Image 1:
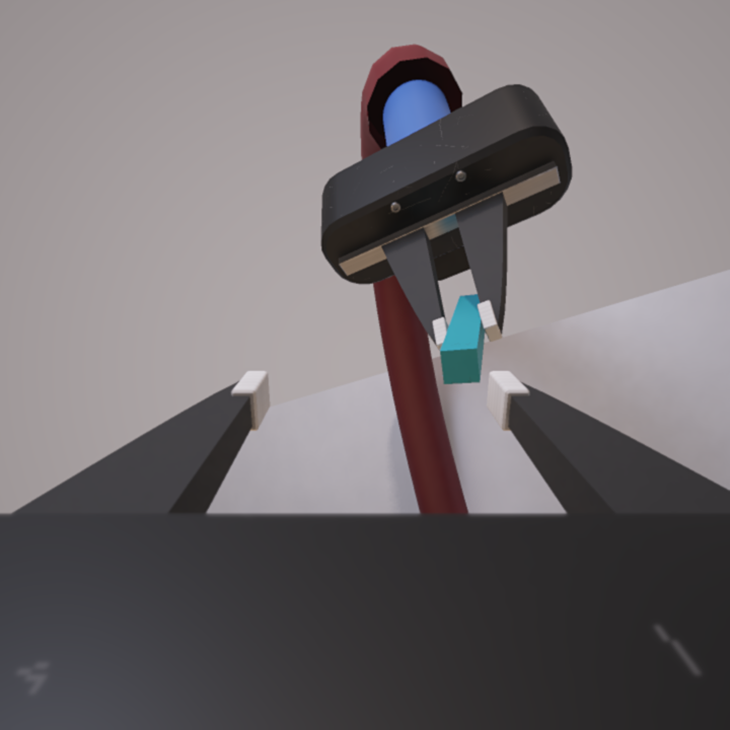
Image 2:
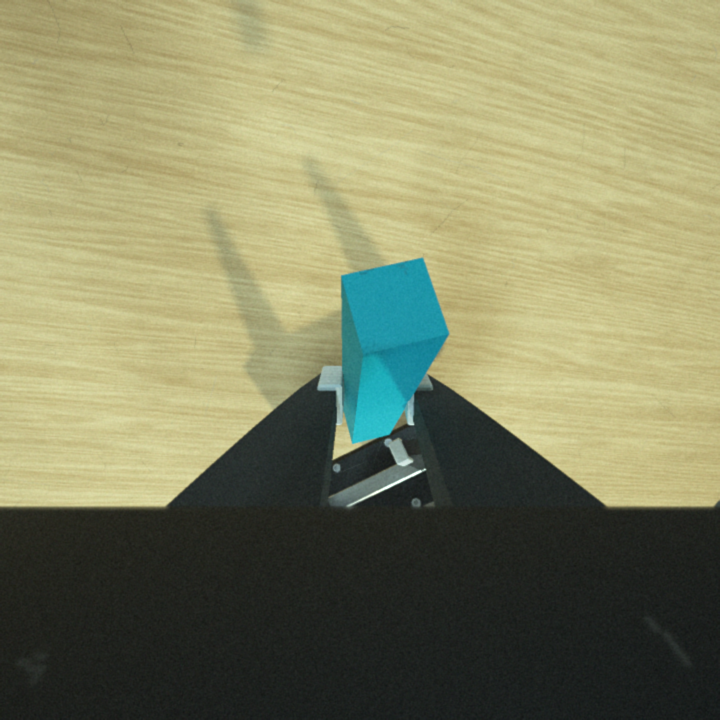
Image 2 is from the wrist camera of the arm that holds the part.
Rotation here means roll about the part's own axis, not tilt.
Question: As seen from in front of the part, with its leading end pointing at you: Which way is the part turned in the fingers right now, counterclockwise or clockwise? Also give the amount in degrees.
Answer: 15° clockwise
